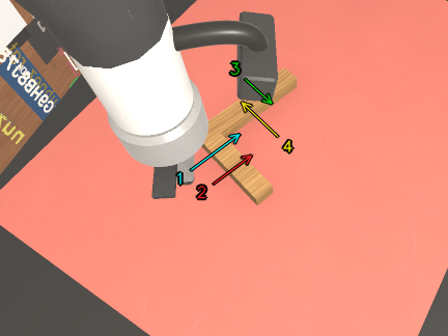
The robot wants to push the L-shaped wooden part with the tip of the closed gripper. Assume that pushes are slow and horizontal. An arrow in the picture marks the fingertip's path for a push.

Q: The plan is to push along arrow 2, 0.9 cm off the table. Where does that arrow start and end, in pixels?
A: From (213, 183) to (251, 155)

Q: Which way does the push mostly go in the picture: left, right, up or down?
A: right

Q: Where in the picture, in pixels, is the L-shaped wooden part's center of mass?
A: (244, 130)

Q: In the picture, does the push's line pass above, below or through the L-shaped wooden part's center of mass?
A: Below it

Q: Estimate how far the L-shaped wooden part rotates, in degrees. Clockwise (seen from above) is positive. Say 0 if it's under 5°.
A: -16
